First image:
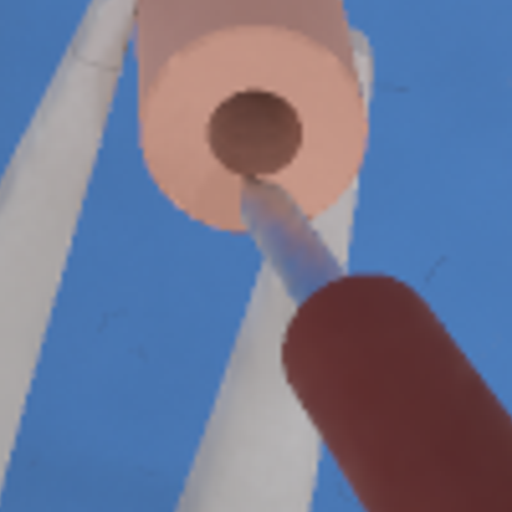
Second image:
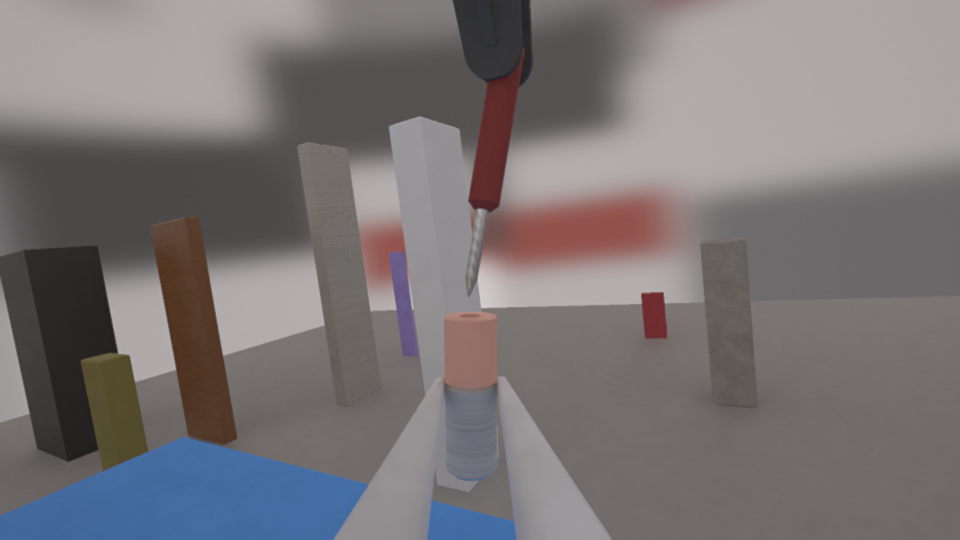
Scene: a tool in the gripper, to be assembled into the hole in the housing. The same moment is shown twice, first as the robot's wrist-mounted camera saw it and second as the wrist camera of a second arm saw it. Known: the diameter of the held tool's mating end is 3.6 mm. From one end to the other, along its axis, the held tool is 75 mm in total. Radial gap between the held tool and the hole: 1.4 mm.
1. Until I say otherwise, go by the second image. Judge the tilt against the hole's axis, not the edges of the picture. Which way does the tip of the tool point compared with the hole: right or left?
Left
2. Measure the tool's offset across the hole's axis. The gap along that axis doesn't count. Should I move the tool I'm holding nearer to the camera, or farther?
I should move it farther.
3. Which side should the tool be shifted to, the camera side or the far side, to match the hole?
The far side, 1 mm.
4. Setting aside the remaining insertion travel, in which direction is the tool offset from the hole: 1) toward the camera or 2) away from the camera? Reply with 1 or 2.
1
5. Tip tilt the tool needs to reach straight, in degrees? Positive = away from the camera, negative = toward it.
+6°
